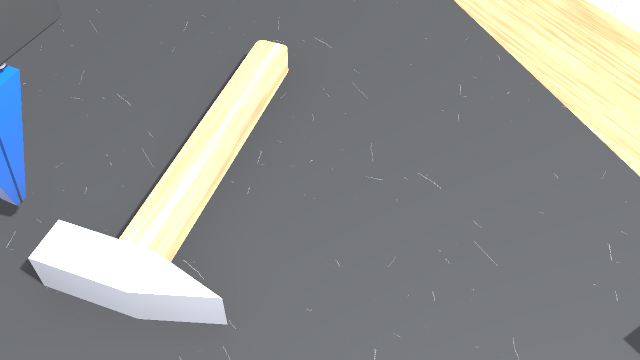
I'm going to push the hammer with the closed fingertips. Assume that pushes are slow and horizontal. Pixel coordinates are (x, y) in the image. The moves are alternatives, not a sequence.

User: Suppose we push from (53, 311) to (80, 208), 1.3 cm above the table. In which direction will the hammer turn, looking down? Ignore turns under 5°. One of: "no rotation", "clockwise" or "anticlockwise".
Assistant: clockwise

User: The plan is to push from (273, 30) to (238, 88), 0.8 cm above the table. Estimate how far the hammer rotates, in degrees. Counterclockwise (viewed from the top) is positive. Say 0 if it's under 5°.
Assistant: 0

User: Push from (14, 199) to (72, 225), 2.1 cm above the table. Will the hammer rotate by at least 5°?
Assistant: No
